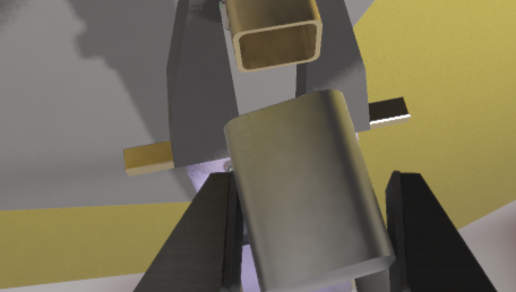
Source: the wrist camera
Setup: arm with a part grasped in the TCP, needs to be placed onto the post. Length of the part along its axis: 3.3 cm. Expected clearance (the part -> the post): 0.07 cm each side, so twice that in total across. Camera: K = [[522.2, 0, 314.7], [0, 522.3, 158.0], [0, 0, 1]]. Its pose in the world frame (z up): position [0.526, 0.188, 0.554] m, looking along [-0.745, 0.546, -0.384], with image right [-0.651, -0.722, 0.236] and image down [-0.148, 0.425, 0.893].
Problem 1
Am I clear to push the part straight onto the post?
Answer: No. Tilt the part's tail end 3.0 degrees towards the camera, pivoting on its leading end. Roll it 12.7 degrees clockwise, as seen from its tail end. Move the part 1.8 mm right. Then guide it straight on.
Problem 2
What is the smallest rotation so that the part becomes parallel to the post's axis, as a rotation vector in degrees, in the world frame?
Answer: [1, 3, 0]
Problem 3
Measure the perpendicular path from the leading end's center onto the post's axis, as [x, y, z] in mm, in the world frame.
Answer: [-1.3, -1.3, 0.0]
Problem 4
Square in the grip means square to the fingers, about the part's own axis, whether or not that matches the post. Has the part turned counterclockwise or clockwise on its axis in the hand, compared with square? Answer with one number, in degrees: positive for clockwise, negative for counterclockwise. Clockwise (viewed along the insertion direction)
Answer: -9.3
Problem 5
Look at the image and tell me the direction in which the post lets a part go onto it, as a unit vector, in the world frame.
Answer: [-0.01, 0.00, -1.00]
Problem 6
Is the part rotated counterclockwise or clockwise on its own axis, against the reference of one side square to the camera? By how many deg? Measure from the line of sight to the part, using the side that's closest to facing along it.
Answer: 5.5 degrees counterclockwise
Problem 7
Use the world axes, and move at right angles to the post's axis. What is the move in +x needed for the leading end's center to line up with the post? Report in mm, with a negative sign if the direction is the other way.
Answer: -1.3
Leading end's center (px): x=288, y=122
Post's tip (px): x=278, y=47
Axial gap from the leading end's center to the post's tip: 18.9 mm
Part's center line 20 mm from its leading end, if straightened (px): x=310, y=212
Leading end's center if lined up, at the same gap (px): x=297, y=121
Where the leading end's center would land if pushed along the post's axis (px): x=270, y=48
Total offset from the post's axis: 1.9 mm
